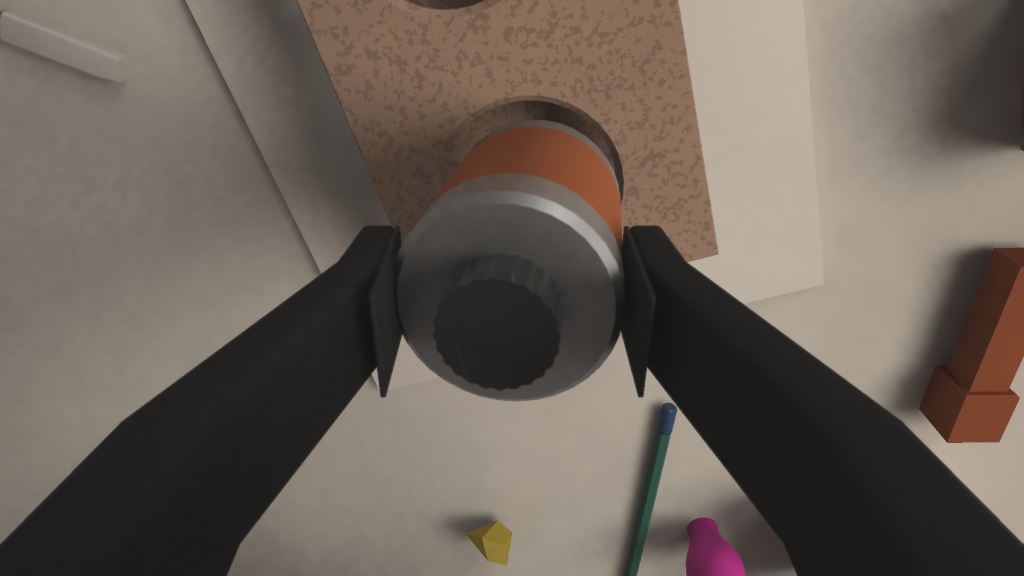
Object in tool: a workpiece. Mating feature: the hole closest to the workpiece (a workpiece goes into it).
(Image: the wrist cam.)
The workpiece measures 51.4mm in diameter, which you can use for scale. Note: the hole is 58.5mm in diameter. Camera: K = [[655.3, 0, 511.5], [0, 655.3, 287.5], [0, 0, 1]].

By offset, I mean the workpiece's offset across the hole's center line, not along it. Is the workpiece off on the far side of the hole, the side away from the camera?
No
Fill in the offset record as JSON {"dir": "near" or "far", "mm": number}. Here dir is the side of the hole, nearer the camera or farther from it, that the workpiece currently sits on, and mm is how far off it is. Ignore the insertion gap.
{"dir": "near", "mm": 1.0}
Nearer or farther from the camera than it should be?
nearer
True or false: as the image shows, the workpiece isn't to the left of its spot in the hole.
True
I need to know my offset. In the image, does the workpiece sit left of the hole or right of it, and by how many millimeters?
Right of it, 2.3 mm
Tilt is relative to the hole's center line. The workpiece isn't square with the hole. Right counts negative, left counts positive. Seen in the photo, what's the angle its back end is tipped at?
7°
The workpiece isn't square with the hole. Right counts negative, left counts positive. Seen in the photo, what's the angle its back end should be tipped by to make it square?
-7°
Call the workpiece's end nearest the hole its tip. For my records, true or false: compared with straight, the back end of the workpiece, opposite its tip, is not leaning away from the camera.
True
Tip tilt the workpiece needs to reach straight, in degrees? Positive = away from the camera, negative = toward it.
-4°
